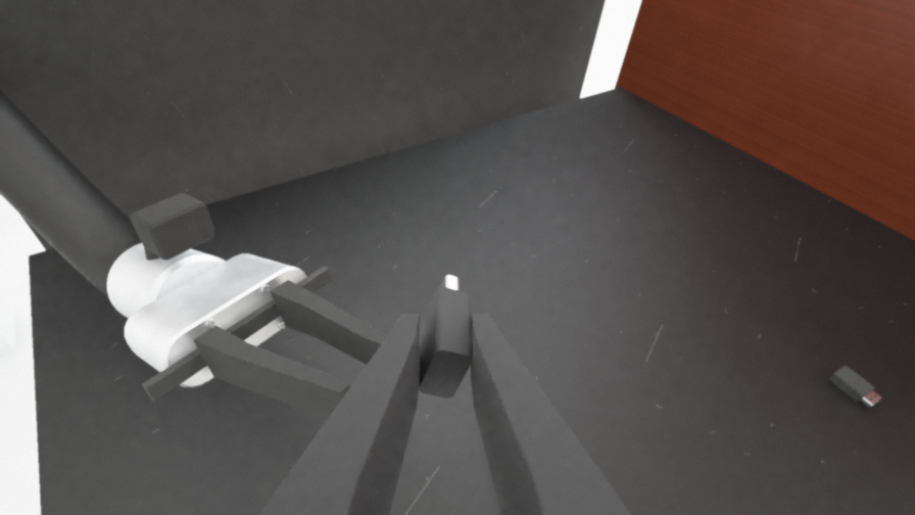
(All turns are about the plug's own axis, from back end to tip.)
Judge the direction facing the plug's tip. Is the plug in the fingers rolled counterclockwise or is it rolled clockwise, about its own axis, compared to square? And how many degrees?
Counterclockwise, 19°
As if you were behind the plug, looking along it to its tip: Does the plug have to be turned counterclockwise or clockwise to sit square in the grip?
Counterclockwise
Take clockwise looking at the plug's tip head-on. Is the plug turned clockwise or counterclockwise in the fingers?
Counterclockwise
